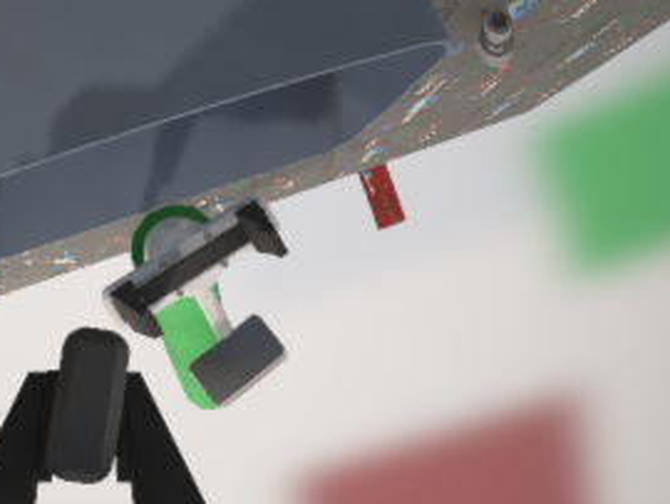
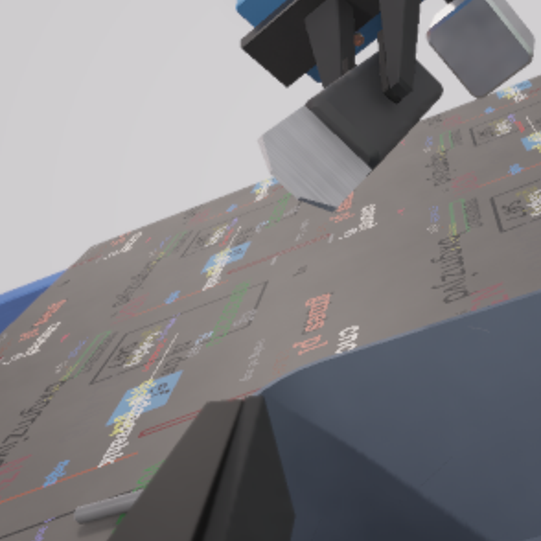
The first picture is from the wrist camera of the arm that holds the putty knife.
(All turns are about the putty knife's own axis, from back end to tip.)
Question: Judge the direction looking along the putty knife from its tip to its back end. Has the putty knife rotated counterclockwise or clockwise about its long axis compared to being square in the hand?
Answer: counterclockwise

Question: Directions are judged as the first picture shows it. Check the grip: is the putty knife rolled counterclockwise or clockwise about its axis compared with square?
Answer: clockwise

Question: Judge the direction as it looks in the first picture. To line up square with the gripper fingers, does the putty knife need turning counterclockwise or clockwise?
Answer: counterclockwise

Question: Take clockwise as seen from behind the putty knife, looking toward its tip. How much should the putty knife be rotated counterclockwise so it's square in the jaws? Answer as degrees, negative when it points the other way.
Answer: 8

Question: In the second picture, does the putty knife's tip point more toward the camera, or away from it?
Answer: toward
